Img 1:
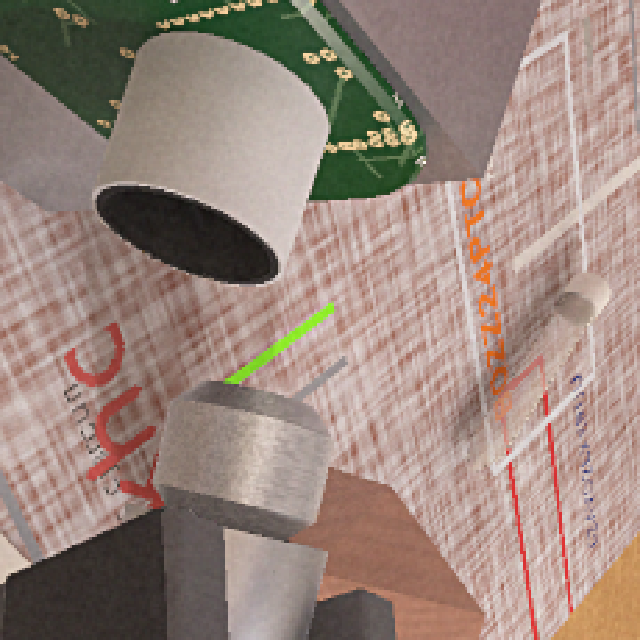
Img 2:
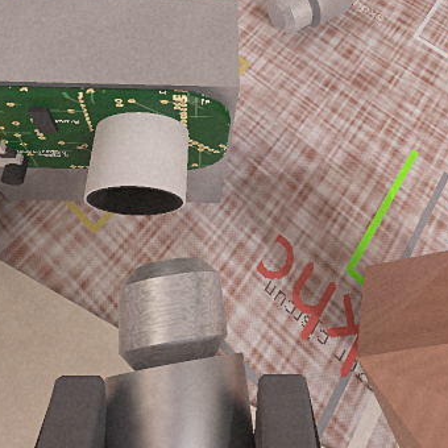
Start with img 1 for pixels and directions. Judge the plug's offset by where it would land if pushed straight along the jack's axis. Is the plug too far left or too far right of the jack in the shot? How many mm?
Right, 12.1 mm

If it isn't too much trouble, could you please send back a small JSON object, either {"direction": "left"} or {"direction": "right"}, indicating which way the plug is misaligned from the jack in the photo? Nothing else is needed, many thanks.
{"direction": "right"}

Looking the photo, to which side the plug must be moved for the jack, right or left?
Left

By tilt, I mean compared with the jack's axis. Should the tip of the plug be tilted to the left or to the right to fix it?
The tip should be tilted to the right.

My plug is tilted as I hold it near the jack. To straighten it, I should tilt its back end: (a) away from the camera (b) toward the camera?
b

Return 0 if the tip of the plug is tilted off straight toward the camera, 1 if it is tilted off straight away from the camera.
0
